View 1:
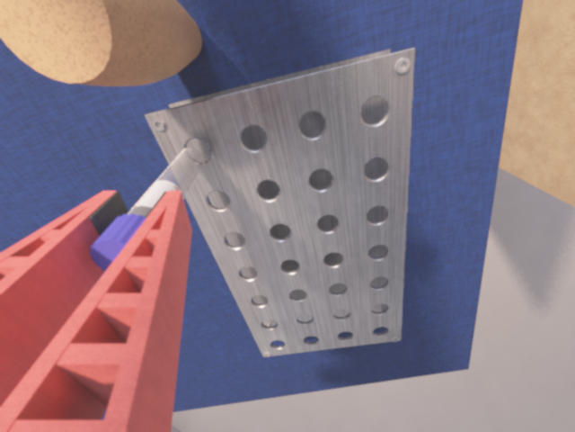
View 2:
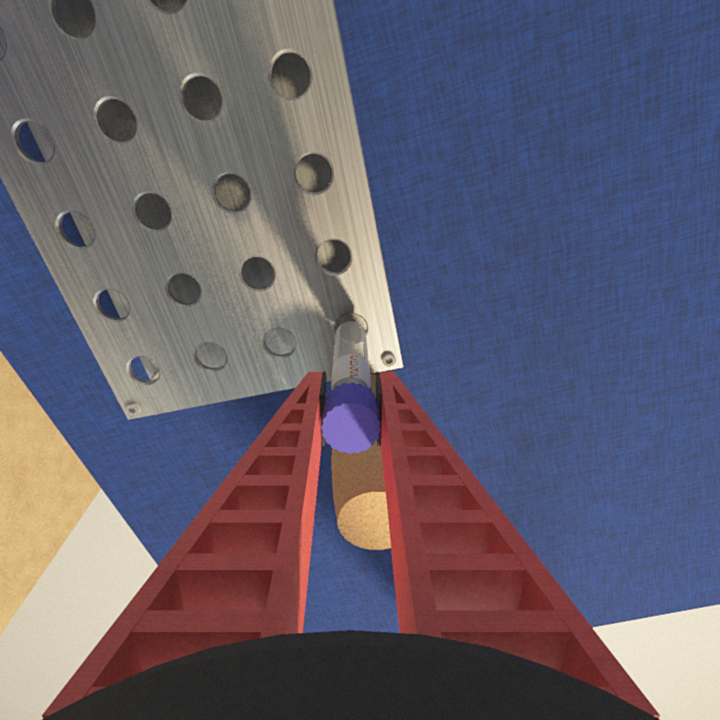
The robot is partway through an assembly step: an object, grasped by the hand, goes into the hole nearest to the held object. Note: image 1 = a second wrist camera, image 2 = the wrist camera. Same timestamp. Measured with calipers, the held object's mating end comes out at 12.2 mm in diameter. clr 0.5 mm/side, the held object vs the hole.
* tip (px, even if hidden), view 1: [192, 158]
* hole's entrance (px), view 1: [197, 151]
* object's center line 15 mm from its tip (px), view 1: [183, 172]
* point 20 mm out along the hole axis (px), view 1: [184, 165]
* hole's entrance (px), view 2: [350, 329]
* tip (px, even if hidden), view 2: [351, 335]
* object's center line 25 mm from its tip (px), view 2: [351, 360]
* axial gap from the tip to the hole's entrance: 8 mm
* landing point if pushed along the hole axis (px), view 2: [351, 326]
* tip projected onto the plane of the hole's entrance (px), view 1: [197, 153]
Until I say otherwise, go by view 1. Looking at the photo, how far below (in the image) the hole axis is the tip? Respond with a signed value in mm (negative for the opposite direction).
1
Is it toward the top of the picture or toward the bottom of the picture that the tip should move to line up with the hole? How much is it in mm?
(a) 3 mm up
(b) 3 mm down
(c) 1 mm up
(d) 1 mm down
c
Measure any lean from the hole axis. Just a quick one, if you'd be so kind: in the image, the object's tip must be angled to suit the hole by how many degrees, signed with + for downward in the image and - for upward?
+4°
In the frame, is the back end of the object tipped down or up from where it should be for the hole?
down
